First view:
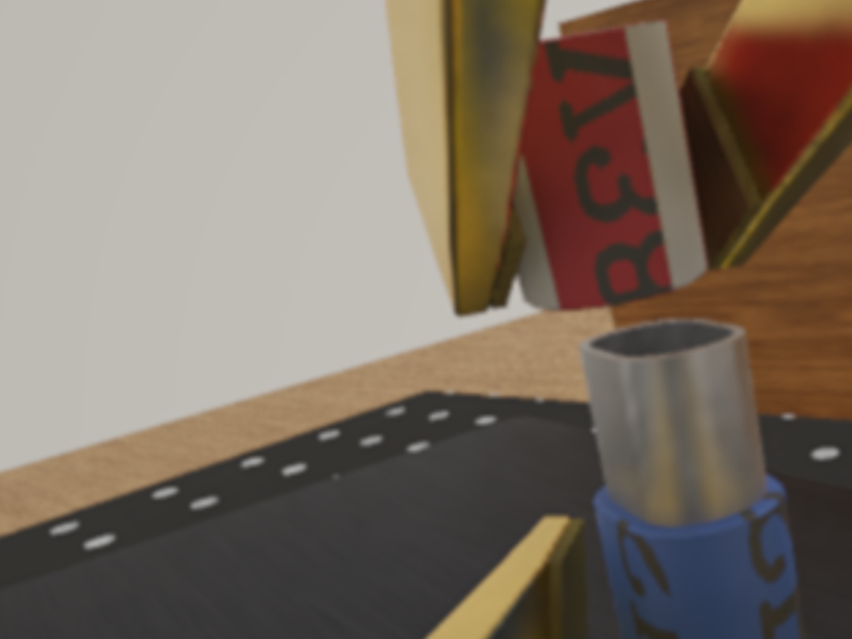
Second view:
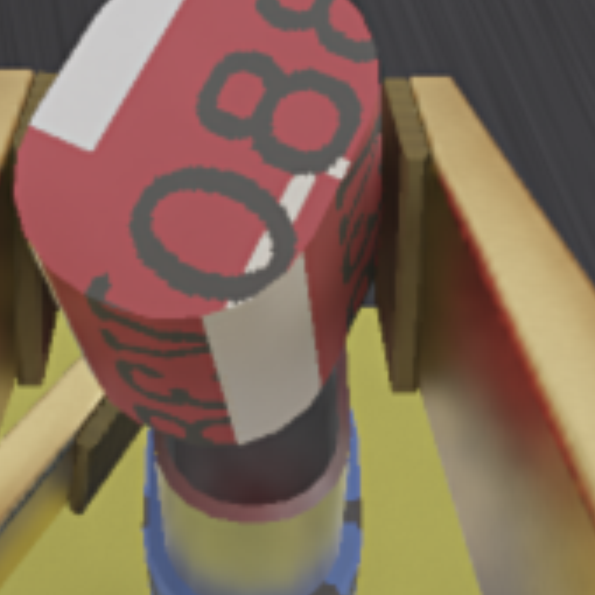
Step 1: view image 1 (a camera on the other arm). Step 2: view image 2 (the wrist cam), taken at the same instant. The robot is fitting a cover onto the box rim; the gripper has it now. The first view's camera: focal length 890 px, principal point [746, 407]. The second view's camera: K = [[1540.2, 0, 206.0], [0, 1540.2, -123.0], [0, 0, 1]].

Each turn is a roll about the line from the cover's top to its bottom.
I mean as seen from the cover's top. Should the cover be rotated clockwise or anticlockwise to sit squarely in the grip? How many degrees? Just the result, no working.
Anticlockwise, 26°
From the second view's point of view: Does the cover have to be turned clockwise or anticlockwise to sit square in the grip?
Anticlockwise
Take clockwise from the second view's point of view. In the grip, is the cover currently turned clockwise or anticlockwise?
Clockwise
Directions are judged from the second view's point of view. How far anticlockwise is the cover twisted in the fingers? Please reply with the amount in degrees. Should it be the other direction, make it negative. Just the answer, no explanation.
-26
